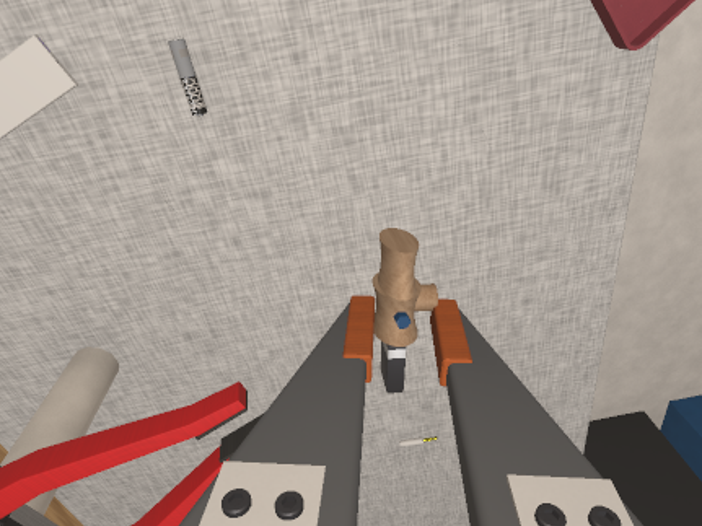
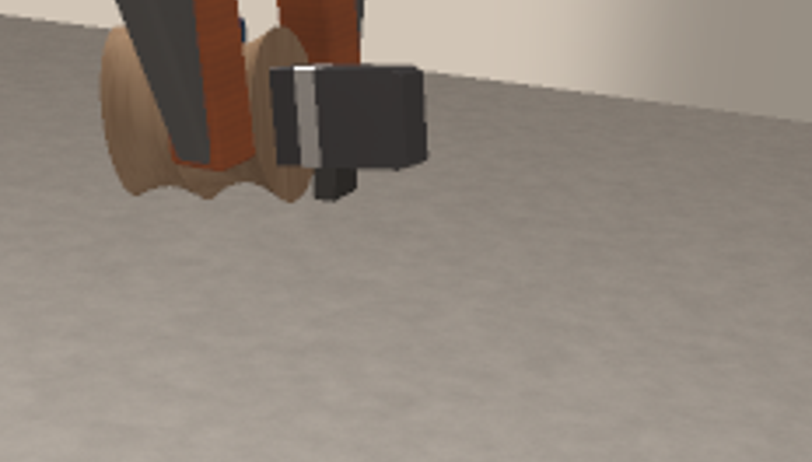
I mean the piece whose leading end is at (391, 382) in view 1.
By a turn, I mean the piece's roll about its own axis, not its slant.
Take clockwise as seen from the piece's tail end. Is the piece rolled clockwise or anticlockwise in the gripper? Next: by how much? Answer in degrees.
9 degrees anticlockwise

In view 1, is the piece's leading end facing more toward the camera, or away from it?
away
